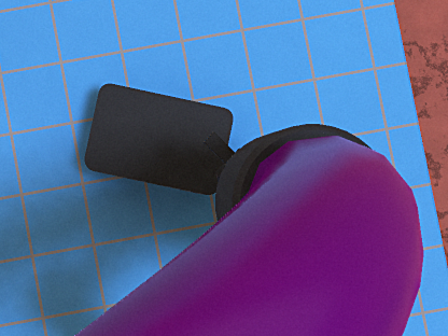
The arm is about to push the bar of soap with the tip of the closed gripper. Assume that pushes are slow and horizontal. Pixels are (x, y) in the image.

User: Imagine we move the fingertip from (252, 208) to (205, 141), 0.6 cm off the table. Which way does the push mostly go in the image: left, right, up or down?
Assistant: up

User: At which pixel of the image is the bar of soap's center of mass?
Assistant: (157, 140)

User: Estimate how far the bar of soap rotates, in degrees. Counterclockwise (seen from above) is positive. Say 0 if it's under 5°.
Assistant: 17
